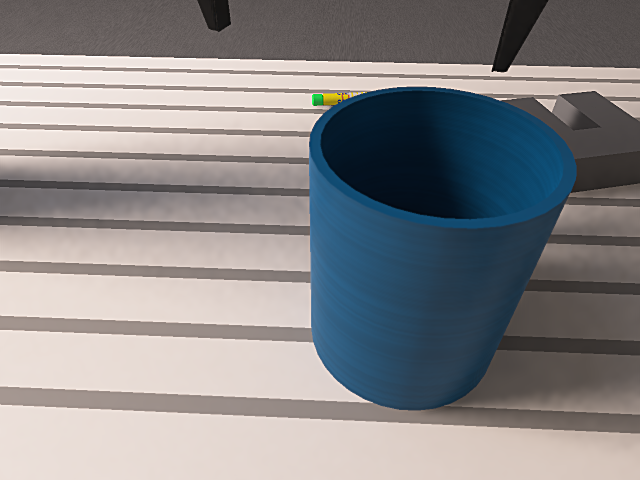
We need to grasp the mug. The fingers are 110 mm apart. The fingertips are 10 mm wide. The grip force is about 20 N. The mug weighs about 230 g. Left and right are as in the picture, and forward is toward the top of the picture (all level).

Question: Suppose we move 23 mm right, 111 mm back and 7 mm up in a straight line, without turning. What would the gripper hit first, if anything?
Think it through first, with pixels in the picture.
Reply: Path of the gripper's tip: (348, 45) to (483, 210)
Height above the table: 101 mm to 108 mm
Nothing is in the way.
Answer: Nothing
